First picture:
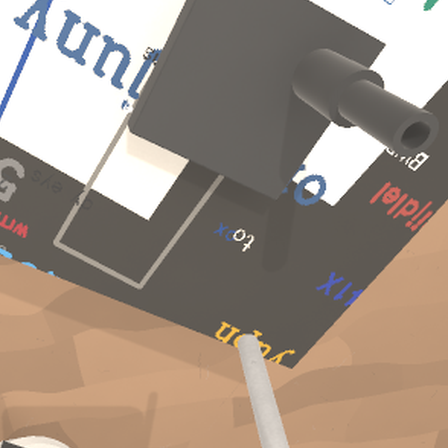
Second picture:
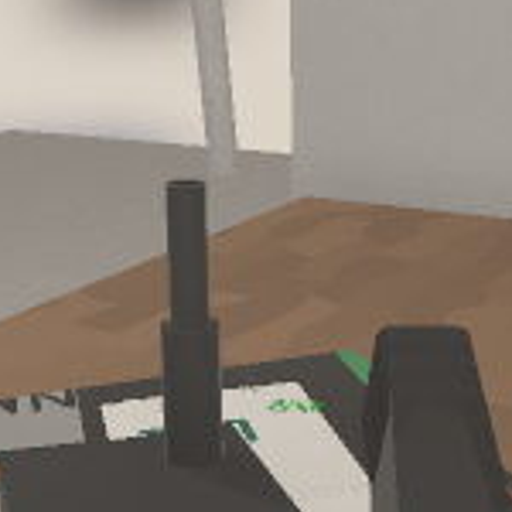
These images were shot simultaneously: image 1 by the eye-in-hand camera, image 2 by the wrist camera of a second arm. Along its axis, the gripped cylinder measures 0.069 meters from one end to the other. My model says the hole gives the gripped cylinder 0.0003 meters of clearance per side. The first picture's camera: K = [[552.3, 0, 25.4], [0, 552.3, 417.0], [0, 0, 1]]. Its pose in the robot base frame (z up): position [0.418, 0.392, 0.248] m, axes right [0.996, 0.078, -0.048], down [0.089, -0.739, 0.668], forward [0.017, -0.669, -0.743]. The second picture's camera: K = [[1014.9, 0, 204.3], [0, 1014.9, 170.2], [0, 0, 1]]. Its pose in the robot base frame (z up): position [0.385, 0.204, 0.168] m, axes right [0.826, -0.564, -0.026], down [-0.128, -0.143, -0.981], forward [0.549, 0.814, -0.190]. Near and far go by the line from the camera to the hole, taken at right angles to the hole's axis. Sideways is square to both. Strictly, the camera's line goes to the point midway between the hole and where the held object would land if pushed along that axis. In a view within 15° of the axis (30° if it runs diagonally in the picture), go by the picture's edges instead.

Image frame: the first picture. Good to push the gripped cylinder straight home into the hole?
No. Tilt the gripped cylinder's rear end 4 degrees to the right and 4 degrees away from the viewer, pivoting on its tip. Move the gripped cylinder 47 mm to the right and 9 mm toward the viewer. Then slide it straight in.
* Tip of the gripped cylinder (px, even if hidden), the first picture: (246, 338)
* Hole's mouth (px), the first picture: (415, 135)
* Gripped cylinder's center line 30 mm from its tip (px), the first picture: (269, 425)
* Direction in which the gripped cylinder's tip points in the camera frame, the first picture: [0.15, -0.66, 0.74]
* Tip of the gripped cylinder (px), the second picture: (225, 179)
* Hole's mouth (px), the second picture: (185, 182)
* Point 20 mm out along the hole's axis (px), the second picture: (182, 80)
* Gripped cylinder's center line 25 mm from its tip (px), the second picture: (207, 8)
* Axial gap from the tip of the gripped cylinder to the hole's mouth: 10 mm
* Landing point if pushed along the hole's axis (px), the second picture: (226, 245)
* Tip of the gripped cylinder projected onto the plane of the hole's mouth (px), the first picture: (236, 315)
